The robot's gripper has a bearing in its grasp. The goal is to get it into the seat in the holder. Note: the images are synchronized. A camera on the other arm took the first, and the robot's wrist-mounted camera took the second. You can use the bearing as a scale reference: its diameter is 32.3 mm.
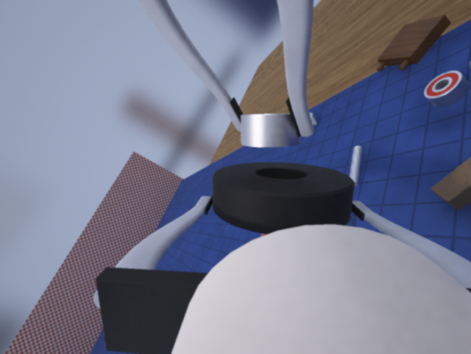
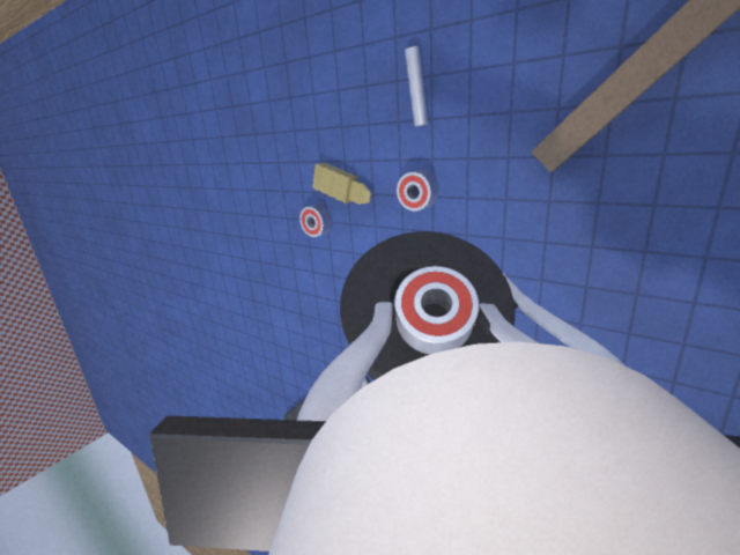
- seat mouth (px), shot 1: [281, 172]
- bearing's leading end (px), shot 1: [270, 143]
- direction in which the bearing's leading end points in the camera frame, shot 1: [0.02, 0.97, 0.24]
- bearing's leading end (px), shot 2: [434, 317]
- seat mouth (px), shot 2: [423, 294]
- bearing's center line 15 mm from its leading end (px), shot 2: [436, 303]
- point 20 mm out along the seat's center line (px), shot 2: [425, 275]
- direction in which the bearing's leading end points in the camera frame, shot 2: [0.09, 0.46, 0.89]
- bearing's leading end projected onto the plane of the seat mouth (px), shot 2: [430, 333]
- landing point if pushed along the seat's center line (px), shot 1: [268, 179]
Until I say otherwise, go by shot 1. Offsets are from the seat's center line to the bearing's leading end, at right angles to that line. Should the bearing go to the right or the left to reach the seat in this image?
The right
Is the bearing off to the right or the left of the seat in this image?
The left
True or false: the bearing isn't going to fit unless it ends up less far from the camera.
False
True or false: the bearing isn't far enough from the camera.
True
